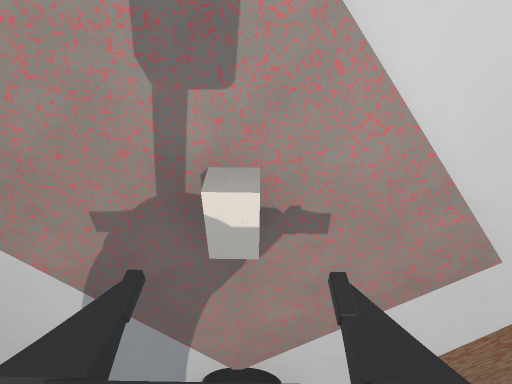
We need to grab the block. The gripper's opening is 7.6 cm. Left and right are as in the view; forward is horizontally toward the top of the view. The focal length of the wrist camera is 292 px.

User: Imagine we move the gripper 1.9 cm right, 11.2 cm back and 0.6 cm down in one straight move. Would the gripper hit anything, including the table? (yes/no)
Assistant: no
